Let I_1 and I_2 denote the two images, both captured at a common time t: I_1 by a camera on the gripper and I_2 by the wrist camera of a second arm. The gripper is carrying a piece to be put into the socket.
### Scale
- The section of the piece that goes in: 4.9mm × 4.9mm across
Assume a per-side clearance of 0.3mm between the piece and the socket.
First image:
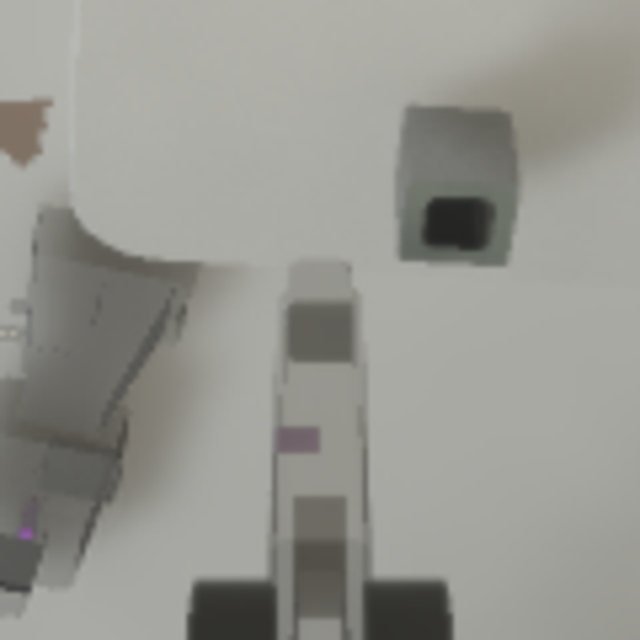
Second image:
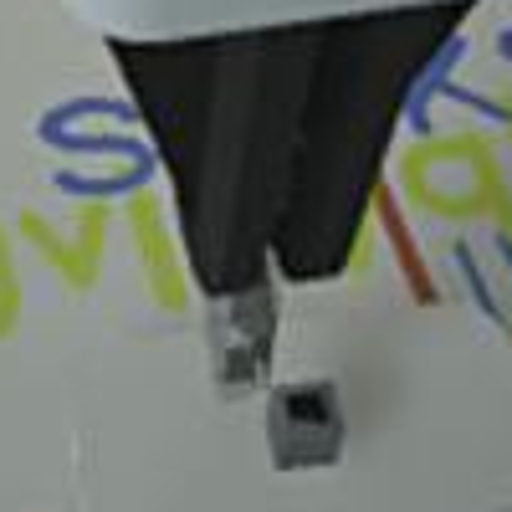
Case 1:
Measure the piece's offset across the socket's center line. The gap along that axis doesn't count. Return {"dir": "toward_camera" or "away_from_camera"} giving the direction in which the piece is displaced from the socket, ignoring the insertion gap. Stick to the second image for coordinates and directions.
{"dir": "toward_camera"}
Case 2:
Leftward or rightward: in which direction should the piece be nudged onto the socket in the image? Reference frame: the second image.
Rightward
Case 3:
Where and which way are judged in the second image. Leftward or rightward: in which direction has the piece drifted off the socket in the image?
Leftward
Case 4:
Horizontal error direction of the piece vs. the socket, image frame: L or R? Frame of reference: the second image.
L
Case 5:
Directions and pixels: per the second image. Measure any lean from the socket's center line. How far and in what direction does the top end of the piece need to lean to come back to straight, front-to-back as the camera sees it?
3° toward the camera
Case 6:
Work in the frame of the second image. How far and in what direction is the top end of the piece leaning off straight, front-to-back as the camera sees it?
3° away from the camera
